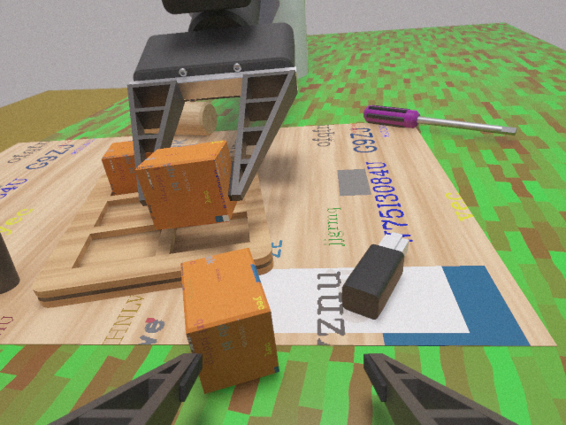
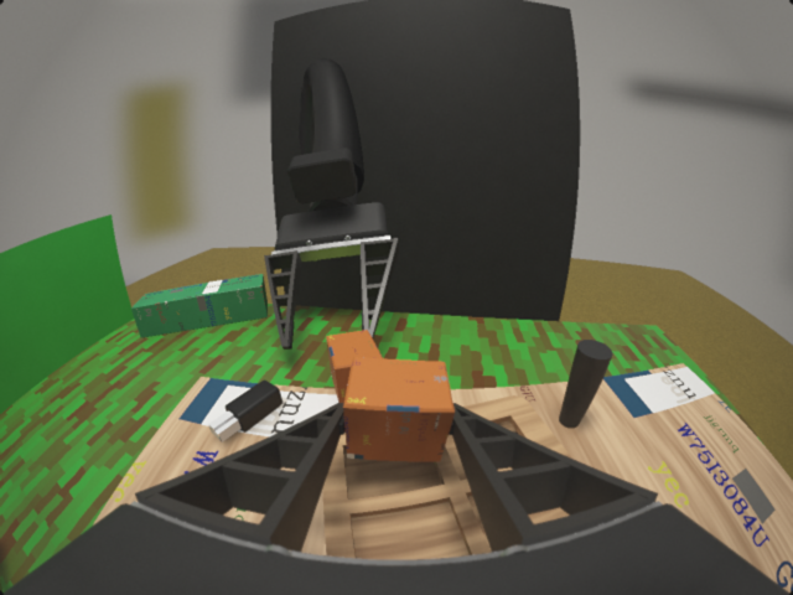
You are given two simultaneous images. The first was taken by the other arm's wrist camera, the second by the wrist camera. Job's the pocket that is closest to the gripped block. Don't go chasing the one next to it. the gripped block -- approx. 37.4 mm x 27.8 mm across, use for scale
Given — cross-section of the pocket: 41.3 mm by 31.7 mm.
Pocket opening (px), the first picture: (210, 231)
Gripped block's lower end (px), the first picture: (200, 213)
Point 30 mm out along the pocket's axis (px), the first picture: (199, 181)
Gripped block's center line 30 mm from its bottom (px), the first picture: (184, 158)
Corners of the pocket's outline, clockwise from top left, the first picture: (175, 221), (246, 211), (250, 242), (169, 254)
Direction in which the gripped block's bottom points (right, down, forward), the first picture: [0.16, 0.88, 0.44]
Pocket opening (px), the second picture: (390, 465)
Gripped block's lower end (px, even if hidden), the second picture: (394, 436)
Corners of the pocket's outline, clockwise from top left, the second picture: (342, 445), (425, 433), (444, 484), (348, 499)
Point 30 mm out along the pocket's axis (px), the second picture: (388, 420)
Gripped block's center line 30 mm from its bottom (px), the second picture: (399, 387)
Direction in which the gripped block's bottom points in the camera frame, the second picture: [-0.07, 0.89, 0.45]
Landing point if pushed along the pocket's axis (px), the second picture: (394, 456)
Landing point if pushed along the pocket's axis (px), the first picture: (205, 236)
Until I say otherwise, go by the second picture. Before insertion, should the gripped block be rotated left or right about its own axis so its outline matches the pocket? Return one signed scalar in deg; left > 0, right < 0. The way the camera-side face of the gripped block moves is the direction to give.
-11
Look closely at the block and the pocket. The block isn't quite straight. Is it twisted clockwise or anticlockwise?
clockwise
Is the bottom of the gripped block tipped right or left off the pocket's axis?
Left
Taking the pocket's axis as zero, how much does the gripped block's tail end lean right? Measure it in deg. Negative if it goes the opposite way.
4
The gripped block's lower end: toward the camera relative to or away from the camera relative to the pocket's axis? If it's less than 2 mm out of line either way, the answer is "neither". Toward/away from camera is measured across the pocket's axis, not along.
Away
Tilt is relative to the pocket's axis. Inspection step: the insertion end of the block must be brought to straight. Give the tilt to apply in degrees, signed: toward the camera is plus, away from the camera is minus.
4°
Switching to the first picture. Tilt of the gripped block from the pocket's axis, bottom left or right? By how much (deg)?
Right, 3 degrees
